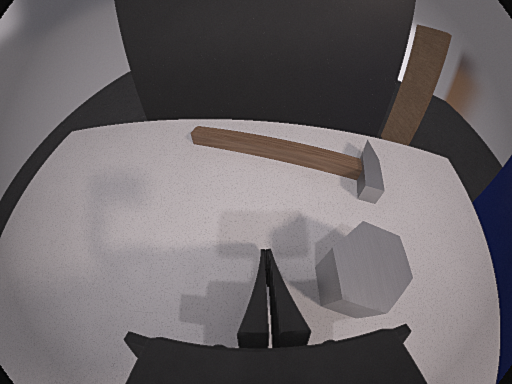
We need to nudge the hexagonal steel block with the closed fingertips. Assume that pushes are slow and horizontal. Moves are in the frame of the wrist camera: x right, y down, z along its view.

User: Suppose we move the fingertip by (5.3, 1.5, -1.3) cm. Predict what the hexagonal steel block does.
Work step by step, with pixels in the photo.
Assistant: The push goes from (265, 258) to (338, 278).
In the photo, it goes mostly right.
The center of mass is at (361, 273). Projected to the push's height, it's at (353, 278).
The push's line passes through the center of mass.
Pushing right, through the center of mass, slides it with almost no turn.
Answer: It slides along with almost no turn.

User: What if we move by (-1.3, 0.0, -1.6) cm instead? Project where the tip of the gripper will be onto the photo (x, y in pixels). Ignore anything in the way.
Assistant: (246, 266)
